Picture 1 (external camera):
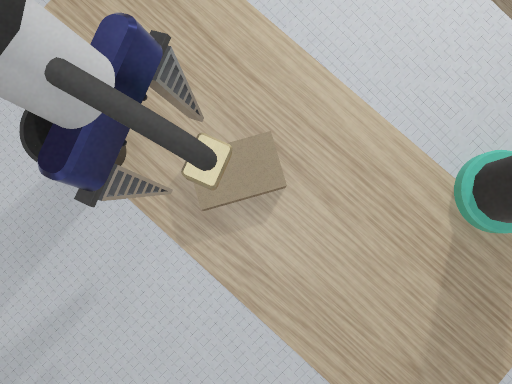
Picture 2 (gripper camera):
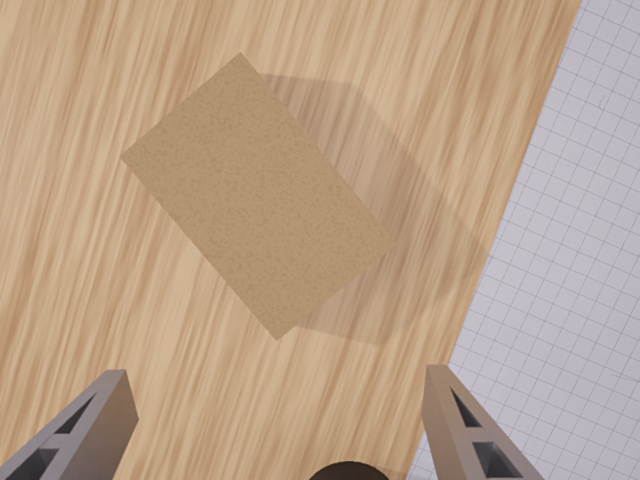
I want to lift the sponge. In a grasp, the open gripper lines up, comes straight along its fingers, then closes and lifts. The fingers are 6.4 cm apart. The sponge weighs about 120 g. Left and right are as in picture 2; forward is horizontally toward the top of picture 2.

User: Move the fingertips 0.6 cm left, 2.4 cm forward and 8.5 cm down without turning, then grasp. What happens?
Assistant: A finger hits the sponge on the way in.

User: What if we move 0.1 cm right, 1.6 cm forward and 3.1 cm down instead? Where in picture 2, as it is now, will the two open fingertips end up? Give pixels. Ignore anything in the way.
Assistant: (179, 294) and (401, 290)

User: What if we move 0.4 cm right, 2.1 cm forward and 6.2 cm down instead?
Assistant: (215, 262) and (394, 259)
